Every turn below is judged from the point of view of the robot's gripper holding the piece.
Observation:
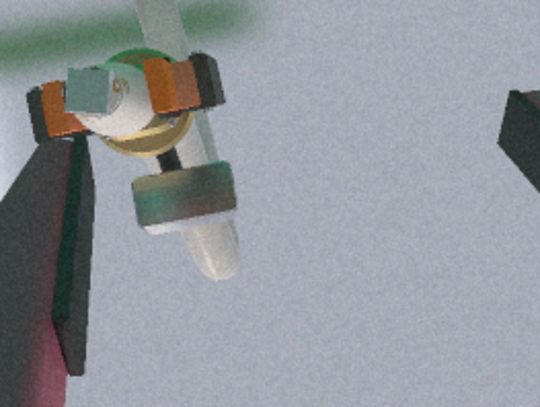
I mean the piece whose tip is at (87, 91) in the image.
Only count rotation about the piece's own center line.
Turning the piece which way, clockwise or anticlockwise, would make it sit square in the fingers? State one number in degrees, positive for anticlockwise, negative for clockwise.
-16
